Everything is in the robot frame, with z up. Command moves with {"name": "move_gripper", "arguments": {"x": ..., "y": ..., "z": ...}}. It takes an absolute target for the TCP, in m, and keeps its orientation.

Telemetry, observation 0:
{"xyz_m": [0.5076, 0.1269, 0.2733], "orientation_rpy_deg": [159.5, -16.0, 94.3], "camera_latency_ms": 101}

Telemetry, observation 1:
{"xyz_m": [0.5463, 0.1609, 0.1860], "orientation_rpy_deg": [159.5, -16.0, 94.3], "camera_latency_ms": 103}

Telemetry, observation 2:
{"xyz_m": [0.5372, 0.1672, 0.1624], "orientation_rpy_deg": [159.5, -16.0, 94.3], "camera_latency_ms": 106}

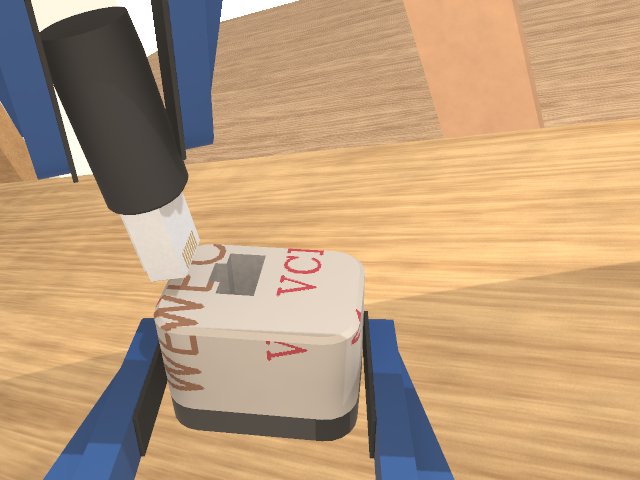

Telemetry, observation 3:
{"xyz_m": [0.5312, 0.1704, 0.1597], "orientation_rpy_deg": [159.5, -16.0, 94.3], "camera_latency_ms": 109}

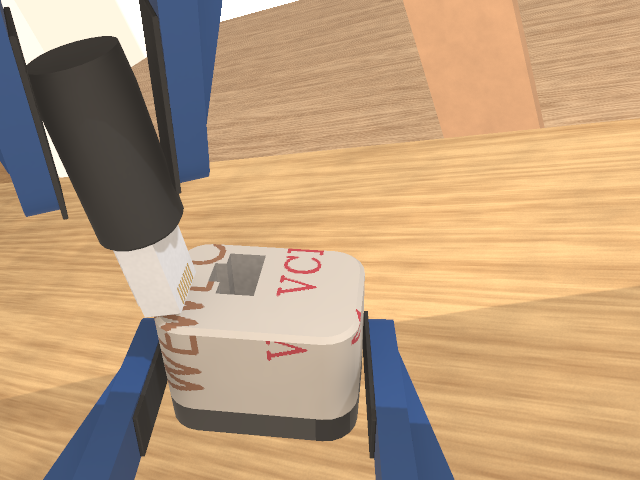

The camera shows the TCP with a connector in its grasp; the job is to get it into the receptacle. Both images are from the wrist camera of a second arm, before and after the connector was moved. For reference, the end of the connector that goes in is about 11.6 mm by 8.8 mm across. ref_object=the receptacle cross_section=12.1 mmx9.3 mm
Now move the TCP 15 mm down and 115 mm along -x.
{"name": "move_gripper", "arguments": {"x": 0.4162, "y": 0.1704, "z": 0.1447}}
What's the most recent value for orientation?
[159.5, -16.0, 94.3]
